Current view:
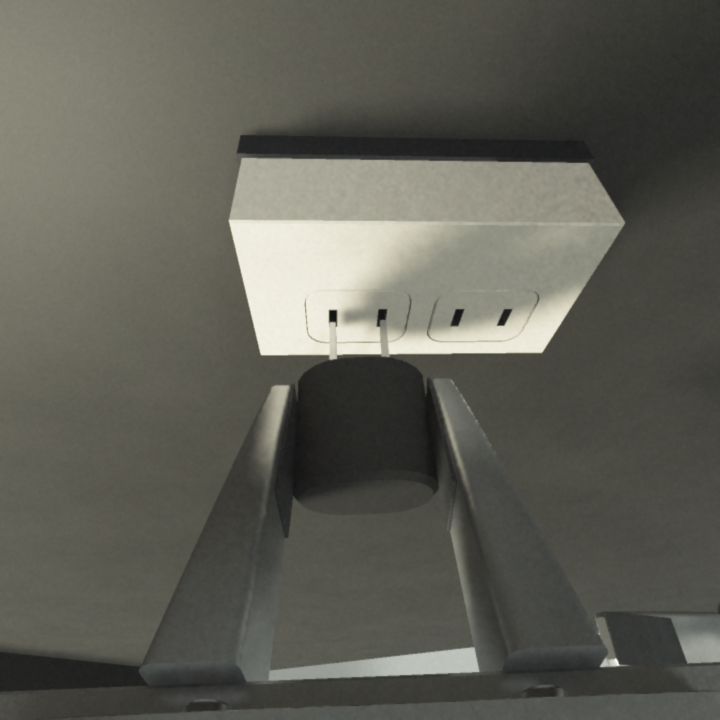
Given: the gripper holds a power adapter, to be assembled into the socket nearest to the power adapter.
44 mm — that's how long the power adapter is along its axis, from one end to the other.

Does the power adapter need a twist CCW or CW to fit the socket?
It needs a 3.9° twist CW.
